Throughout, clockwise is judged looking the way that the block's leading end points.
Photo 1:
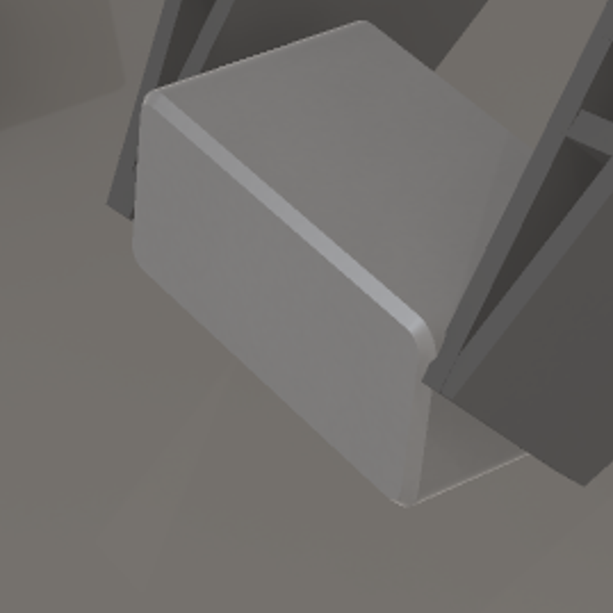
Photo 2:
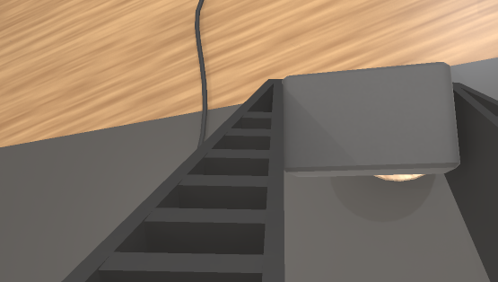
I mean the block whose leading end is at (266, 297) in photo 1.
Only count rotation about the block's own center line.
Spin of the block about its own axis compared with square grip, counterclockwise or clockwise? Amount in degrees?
counterclockwise, 15°
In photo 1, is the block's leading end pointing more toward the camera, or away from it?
toward
